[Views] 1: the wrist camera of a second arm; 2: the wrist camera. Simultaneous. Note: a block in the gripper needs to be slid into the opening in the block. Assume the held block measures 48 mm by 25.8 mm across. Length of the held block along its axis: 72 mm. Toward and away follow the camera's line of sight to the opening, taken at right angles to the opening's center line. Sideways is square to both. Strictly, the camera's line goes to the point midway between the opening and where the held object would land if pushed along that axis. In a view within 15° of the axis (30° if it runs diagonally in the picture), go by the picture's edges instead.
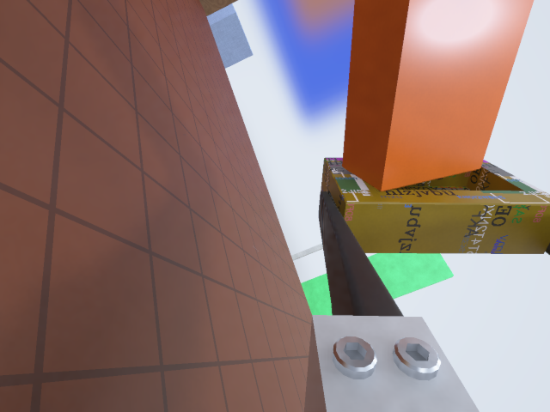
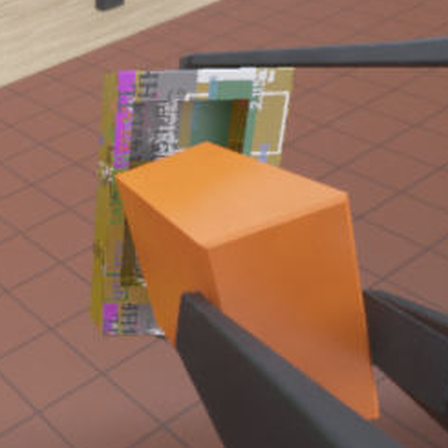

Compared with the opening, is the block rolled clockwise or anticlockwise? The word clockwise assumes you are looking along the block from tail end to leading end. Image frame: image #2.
Anticlockwise
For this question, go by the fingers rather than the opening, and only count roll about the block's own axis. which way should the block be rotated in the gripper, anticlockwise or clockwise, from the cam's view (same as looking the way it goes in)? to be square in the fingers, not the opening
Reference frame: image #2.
clockwise
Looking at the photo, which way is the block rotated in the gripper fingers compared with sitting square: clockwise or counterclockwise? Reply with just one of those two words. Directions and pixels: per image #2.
counterclockwise
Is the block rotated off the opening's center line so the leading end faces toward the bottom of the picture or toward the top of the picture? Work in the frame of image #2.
Up
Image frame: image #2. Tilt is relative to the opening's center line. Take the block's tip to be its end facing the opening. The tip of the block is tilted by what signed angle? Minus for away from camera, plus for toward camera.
+3°
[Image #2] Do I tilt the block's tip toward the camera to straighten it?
No.
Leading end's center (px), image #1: (408, 169)
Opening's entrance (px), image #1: (433, 174)
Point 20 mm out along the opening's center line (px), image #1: (447, 126)
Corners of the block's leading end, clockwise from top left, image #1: (344, 168), (430, 152), (476, 169), (381, 191)
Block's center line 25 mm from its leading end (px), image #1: (420, 107)
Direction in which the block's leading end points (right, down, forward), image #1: [0.04, 0.87, 0.49]
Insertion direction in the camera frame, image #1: [-0.02, 0.88, 0.47]
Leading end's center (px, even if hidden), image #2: (179, 236)
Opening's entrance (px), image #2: (181, 198)
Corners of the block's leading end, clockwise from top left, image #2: (118, 177), (203, 145), (236, 292), (157, 318)
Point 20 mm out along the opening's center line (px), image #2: (203, 209)
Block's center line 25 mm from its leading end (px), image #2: (209, 262)
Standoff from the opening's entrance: 2 mm
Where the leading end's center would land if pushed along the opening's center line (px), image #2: (177, 235)
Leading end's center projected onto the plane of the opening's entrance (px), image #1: (407, 174)
